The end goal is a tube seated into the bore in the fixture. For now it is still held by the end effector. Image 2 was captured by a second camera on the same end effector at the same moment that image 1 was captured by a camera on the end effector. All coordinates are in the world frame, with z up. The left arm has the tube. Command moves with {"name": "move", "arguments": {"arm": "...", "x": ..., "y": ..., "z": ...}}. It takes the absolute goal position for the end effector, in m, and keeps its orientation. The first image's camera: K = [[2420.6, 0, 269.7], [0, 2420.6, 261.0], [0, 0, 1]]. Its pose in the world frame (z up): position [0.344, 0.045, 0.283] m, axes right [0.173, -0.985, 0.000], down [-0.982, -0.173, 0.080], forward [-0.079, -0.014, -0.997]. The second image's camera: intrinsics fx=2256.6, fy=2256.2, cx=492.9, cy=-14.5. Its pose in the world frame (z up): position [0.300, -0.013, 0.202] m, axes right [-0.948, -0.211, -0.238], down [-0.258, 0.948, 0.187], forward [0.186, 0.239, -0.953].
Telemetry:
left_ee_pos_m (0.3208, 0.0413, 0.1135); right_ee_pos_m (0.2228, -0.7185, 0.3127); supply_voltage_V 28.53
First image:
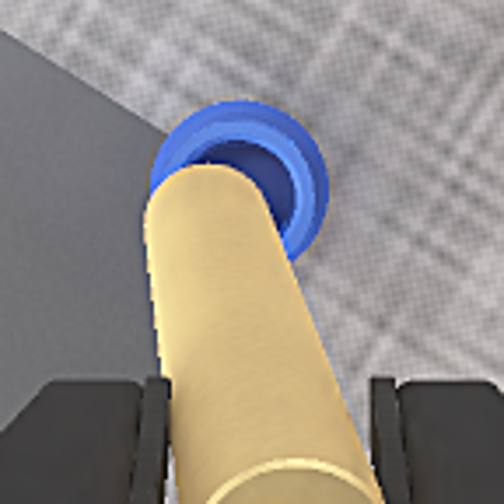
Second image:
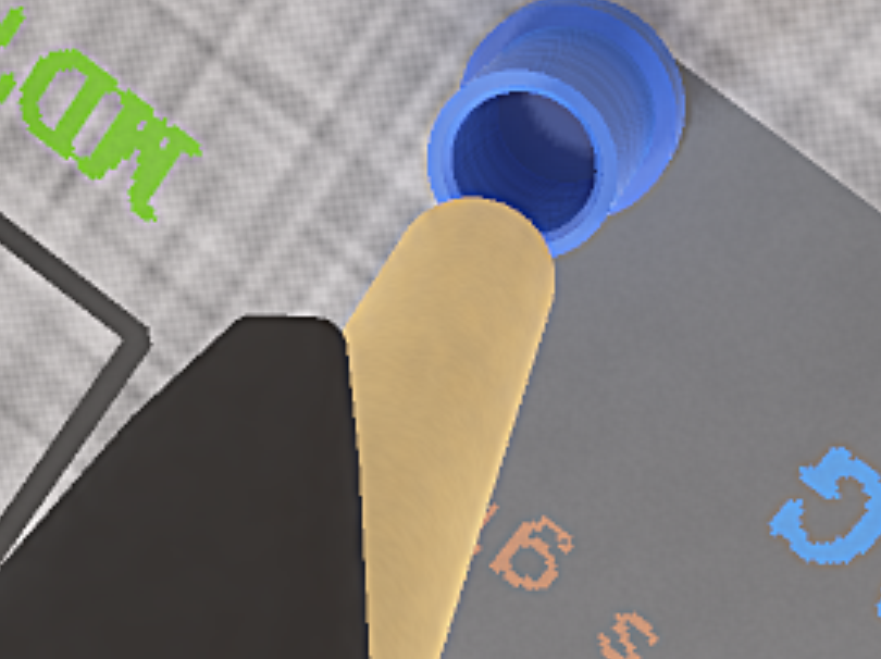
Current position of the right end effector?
(0.2228, -0.7185, 0.3127)

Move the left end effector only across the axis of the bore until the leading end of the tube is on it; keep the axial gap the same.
{"name": "move", "arguments": {"arm": "left", "x": 0.3227, "y": 0.0389, "z": 0.1135}}

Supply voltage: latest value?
28.53 V
